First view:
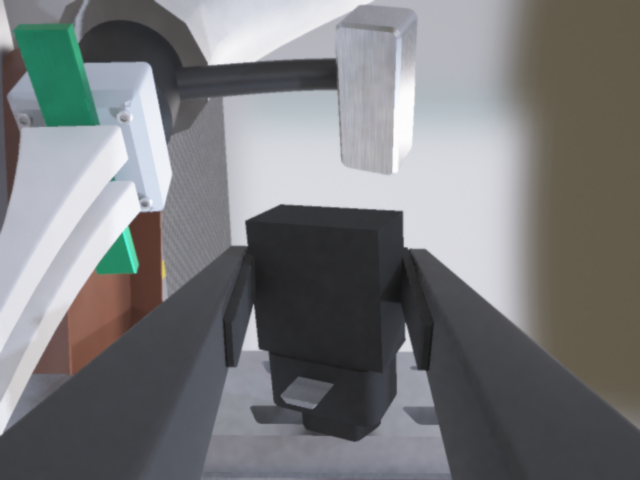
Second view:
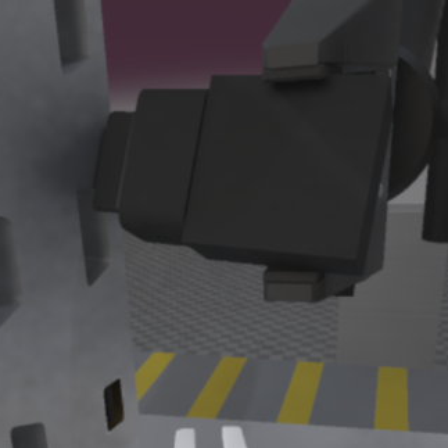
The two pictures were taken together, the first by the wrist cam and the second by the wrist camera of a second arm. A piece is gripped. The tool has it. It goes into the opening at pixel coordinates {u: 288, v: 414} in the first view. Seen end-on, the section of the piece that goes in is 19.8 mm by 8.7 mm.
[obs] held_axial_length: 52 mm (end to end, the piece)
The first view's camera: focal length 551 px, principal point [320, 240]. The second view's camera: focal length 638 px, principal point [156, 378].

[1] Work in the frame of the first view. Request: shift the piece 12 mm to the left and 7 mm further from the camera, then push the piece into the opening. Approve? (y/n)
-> No. Tilt the piece's rear end 4° to the right and 6° further from the camera, pivoting on its tip. Roll it 26° anticlockwise, as seen from its rear end. Then make that move, and guide it straight in.
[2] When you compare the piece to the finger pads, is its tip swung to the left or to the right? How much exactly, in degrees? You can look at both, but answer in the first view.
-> 4° right
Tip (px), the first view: [337, 425]
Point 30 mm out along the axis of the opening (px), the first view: [287, 300]
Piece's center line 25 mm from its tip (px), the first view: [331, 331]
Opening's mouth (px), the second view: [95, 233]
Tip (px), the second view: [109, 167]
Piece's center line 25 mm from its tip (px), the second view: [226, 173]
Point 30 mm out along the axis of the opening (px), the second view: [230, 239]
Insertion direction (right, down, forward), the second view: [-0.86, -0.15, 0.48]
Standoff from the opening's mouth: 1 mm
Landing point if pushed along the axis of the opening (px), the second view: [106, 167]
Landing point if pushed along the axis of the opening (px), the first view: [337, 428]
